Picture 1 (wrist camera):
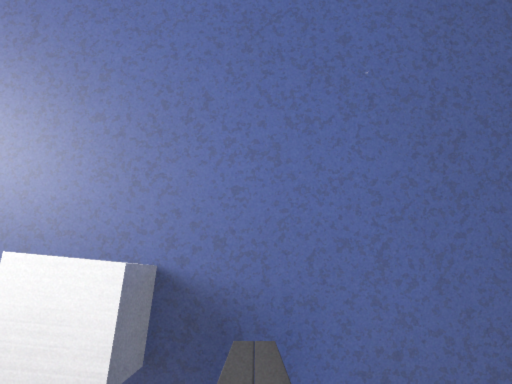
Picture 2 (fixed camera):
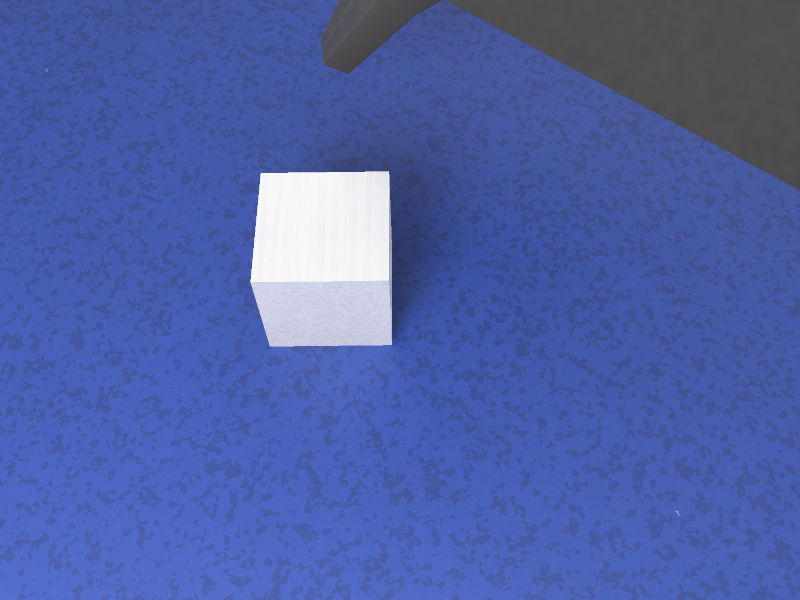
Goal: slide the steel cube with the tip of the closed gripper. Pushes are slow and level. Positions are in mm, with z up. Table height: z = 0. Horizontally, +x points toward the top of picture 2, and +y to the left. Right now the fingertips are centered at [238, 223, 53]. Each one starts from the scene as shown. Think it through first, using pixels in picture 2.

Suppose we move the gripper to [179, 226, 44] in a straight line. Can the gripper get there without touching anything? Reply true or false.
Path of the gripper's tip: [333, 58] to [321, 195]
Height above the table: 53 mm to 44 mm
After 45 mm, a finger hits the steel cube at [343, 173].
Answer: false

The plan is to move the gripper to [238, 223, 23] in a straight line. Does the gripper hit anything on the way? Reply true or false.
Path of the gripper's tip: [333, 58] to [339, 112]
Height above the table: 53 mm to 23 mm
Nothing is in the way.
Answer: false

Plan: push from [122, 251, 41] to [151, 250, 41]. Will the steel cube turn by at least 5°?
Center of mass: [328, 261]
Path: [240, 335] to [251, 264]
Looking along the push, its line passes 24 mm left of the center of mass.
Pushing on the left turns it clockwise.
Answer: Yes.

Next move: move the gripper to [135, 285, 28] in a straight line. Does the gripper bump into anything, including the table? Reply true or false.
Path of the gripper's tip: [333, 58] to [155, 324]
Height above the table: 53 mm to 28 mm
After 52 mm, a finger hits the steel cube at [286, 173].
Answer: true

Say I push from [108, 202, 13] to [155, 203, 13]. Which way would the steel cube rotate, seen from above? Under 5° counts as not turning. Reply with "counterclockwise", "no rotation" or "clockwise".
Center of mass: [328, 261]
Path: [388, 407] to [388, 293]
Looking along the push, its line passes 22 mm right of the center of mass.
Pushing on the right turns it counterclockwise.
Answer: counterclockwise

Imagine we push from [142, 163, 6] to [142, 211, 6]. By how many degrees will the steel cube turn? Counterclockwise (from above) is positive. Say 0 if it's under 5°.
Center of mass: [328, 261]
Path: [494, 332] to [367, 333]
Looking along the push, its line passes 21 mm left of the center of mass.
Pushing on the left turns it clockwise.
Answer: -14
